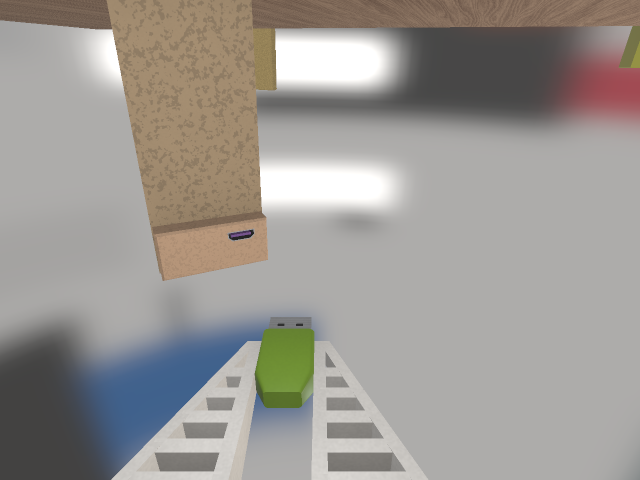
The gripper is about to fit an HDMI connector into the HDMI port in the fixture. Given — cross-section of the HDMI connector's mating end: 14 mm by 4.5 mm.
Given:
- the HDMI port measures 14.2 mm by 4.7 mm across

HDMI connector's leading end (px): (291, 322)
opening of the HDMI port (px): (241, 235)
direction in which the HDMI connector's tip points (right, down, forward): [0.00, -0.42, 0.91]
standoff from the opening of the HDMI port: 92 mm
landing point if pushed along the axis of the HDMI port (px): (228, 224)

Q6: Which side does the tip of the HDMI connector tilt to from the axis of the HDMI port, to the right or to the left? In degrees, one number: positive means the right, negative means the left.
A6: 26

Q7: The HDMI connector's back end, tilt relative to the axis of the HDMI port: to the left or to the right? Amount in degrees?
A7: 26° left

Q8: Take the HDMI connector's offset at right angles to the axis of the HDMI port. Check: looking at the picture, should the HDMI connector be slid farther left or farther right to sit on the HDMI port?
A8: Farther right

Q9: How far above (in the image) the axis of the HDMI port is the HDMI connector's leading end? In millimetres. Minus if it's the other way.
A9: 8

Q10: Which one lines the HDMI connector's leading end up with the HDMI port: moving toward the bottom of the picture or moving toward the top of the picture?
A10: down
